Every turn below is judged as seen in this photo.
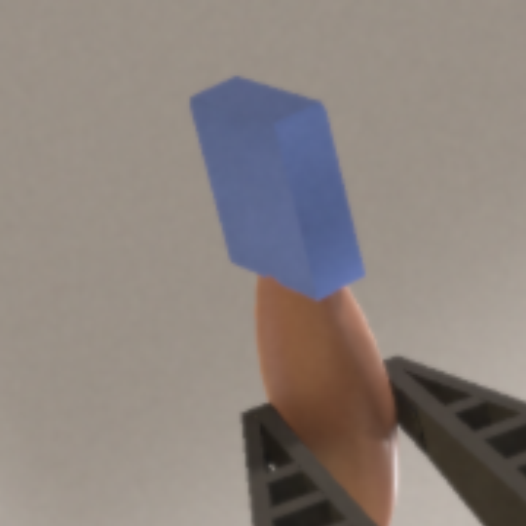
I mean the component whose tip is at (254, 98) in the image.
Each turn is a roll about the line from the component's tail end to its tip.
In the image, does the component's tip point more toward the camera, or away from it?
Toward
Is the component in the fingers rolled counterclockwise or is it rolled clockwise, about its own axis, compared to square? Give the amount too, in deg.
Counterclockwise, 16°
